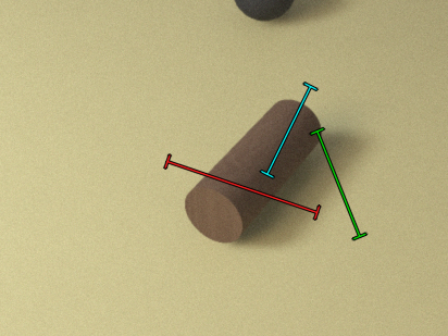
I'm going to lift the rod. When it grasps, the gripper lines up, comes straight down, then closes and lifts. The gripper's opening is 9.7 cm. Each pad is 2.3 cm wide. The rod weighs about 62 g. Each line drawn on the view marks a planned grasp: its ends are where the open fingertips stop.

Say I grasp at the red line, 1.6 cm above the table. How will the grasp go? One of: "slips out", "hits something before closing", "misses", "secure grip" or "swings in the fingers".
secure grip
